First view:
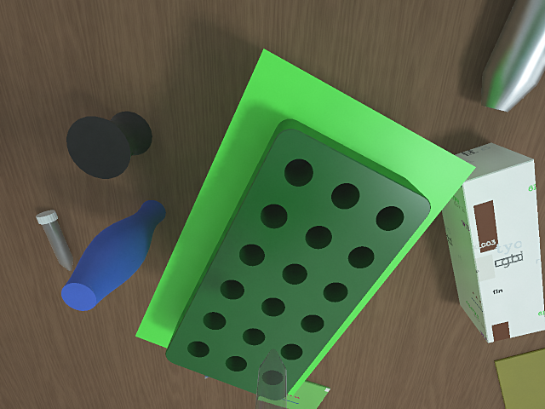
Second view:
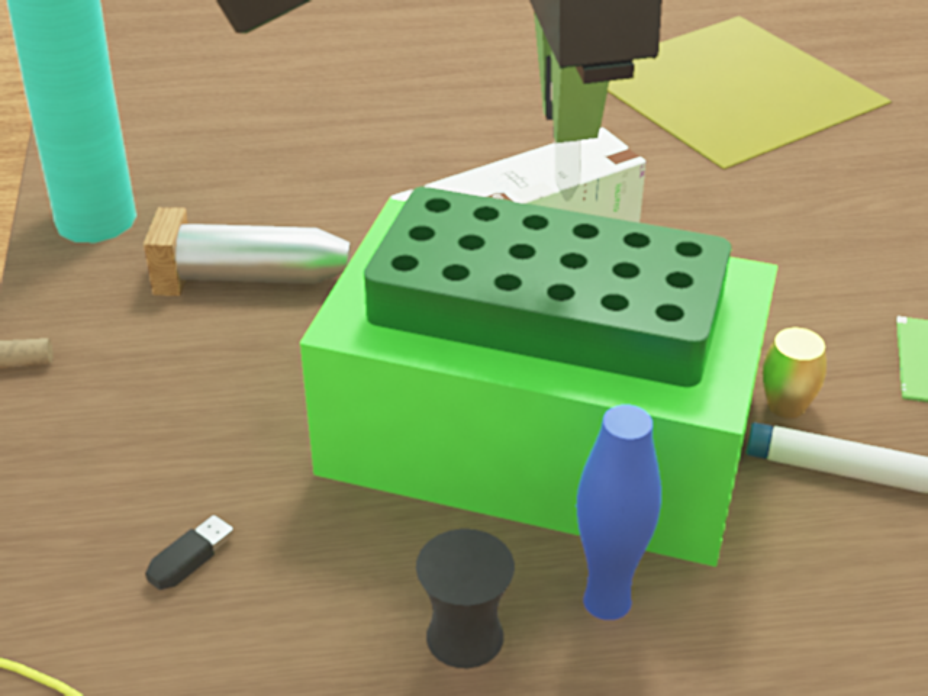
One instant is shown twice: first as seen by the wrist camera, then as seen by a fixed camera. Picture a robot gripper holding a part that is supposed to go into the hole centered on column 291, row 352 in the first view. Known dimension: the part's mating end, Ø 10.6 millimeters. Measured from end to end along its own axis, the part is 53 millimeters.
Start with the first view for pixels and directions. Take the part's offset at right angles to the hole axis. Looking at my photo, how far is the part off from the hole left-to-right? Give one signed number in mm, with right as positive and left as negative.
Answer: -8 mm
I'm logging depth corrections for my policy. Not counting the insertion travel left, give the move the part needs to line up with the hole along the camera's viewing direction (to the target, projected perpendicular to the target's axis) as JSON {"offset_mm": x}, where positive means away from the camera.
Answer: {"offset_mm": 34}
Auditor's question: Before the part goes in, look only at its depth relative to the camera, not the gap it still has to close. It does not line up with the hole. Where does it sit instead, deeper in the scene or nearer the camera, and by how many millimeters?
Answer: Nearer the camera, 34 mm
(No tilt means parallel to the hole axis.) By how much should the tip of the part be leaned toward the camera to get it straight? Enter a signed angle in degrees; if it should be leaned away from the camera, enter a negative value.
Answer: 3°
